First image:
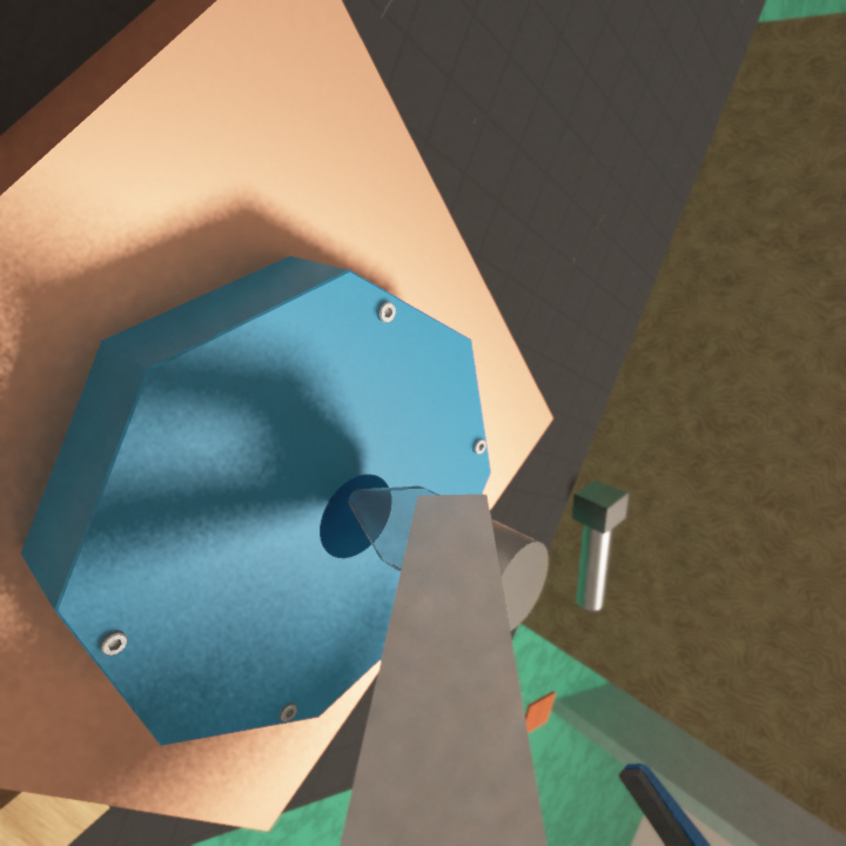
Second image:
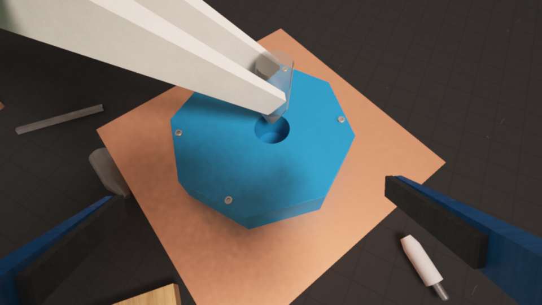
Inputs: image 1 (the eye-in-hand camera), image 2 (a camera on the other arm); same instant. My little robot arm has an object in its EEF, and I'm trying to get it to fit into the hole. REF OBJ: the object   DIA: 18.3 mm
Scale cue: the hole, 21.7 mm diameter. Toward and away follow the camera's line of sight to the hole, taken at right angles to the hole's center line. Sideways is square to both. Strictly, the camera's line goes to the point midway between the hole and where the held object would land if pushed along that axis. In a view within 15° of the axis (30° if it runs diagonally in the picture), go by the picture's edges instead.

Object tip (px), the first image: (356, 498)
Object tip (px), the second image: (271, 120)

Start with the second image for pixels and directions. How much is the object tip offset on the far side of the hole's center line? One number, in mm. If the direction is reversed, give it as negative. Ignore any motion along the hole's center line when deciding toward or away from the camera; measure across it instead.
+5.3

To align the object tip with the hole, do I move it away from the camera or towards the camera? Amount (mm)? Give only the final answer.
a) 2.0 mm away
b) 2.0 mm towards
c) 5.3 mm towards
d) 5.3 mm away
c
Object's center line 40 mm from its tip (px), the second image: (274, 73)
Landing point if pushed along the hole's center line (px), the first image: (355, 498)

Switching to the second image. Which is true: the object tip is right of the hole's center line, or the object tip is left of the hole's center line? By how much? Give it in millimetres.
Left, 0.3 mm
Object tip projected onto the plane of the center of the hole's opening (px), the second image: (271, 121)
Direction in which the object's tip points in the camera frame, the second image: [-0.03, 0.49, 0.87]
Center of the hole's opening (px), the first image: (357, 516)
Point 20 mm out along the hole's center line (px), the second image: (271, 108)
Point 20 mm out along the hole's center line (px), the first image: (414, 553)
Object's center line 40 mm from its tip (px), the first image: (492, 571)

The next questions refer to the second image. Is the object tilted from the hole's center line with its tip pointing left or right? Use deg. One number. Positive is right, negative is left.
-3

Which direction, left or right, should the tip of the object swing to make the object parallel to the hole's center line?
Right
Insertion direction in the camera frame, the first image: [-0.69, -0.31, 0.66]
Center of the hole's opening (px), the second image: (272, 128)
